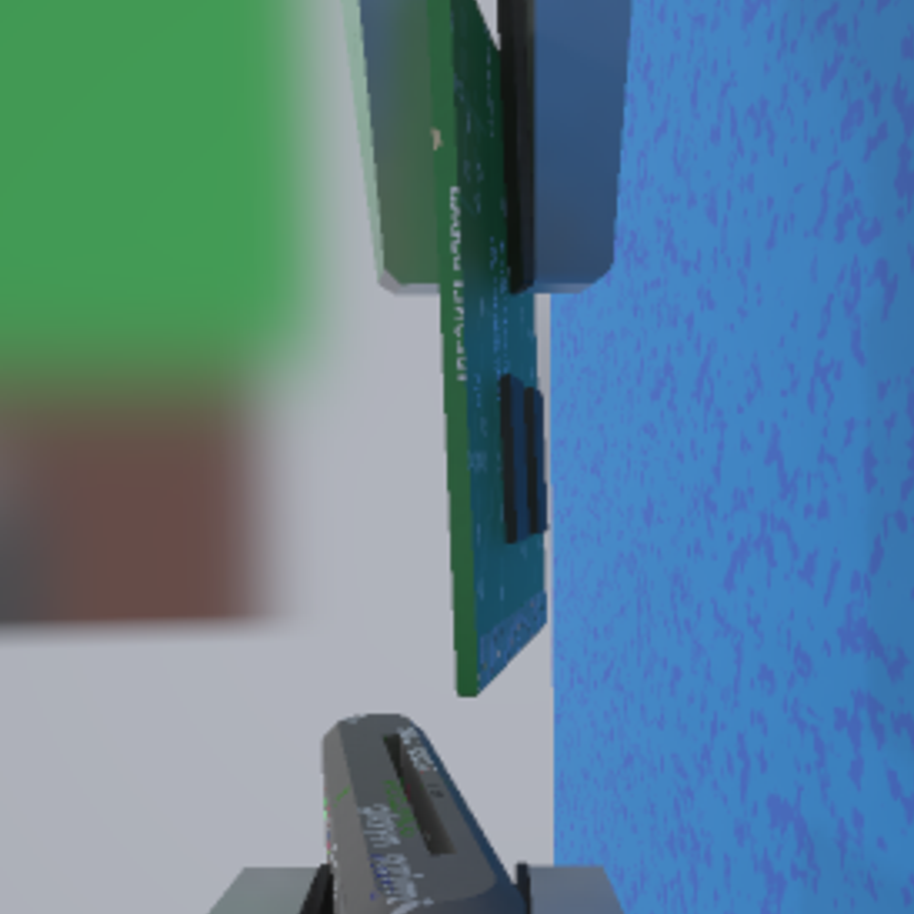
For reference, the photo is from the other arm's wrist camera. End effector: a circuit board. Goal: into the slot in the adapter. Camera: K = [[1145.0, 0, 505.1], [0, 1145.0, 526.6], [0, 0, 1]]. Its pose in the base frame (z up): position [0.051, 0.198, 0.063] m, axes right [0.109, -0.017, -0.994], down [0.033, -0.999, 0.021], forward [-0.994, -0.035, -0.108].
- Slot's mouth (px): [411, 782]
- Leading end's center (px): [510, 654]
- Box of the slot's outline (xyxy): [381, 734, 456, 855]
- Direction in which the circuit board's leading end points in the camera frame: [0.04, 1.00, 0.04]
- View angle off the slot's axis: 76°
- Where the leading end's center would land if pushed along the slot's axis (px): [515, 776]
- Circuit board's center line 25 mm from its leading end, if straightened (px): [499, 366]
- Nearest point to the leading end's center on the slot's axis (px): [406, 660]

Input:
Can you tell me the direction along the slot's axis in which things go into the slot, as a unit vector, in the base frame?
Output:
[0.00, -1.00, -0.02]

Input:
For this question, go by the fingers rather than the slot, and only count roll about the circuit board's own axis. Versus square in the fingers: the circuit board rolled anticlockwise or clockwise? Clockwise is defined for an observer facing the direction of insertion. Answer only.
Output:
Clockwise

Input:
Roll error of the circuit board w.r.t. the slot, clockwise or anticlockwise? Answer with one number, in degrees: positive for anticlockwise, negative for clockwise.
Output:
-20

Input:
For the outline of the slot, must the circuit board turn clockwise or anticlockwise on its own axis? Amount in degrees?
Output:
Anticlockwise, 20°

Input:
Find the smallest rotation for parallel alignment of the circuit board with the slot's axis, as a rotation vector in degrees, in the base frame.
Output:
[0, 0, 0]

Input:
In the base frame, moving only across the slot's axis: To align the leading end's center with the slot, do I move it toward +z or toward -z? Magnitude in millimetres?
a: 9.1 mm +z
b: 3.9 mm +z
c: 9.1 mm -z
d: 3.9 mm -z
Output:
a

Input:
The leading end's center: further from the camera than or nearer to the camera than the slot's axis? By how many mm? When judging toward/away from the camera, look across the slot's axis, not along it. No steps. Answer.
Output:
Further, 0.4 mm

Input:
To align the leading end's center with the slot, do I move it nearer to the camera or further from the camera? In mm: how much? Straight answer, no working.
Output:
Nearer, 0.4 mm

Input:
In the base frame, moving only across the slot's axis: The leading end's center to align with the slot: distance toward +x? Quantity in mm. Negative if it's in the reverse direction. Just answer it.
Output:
-0.1
